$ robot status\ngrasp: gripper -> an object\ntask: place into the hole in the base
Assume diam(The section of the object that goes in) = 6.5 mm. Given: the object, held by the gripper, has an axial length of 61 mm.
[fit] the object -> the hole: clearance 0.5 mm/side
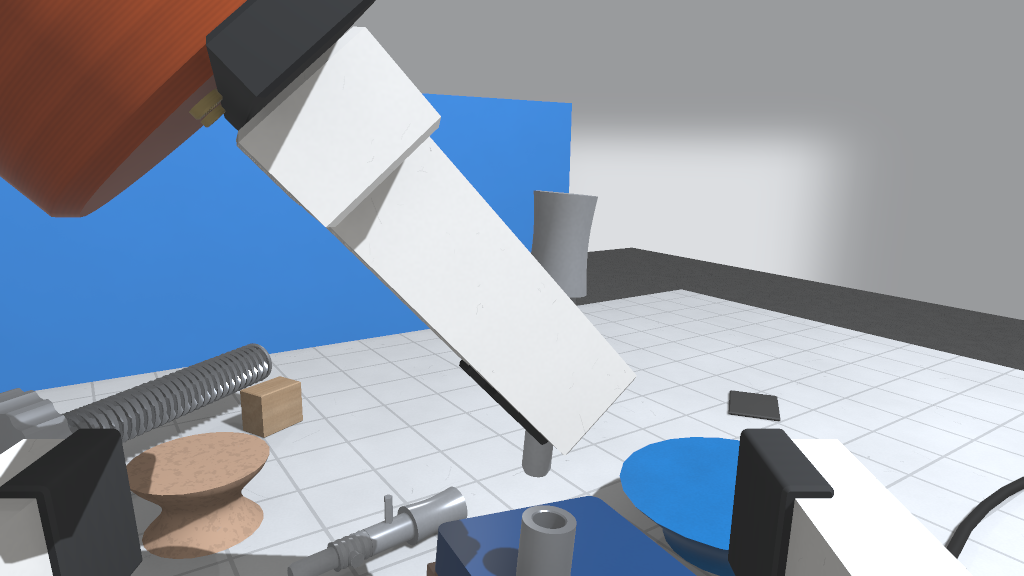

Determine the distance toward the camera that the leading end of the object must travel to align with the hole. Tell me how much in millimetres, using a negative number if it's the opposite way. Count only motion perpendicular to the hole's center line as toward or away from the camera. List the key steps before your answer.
Leading end at (535, 471), hole at (549, 519)
Gap along the axis ≈ 10.2 mm
Pushed straight in, it lands at (531, 514)
Its miss has a component of 2.0 px away from the camera
Scale that way ≈ 2.28 px/mm
Offset = 2.0 / 2.28 = 0.9 mm
Final answer: 0.9
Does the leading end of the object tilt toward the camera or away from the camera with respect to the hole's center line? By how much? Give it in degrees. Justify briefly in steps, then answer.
If it were straight, the object would be seen about 65° from end-on
It's seen about 65° from end-on
Its rear end leans 65 - 65 = 0°
Final answer: 0°
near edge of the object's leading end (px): (534, 477)
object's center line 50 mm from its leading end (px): (559, 247)
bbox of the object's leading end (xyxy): [524, 466, 547, 477]
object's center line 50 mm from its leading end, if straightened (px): (559, 247)
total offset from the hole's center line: 4.2 mm
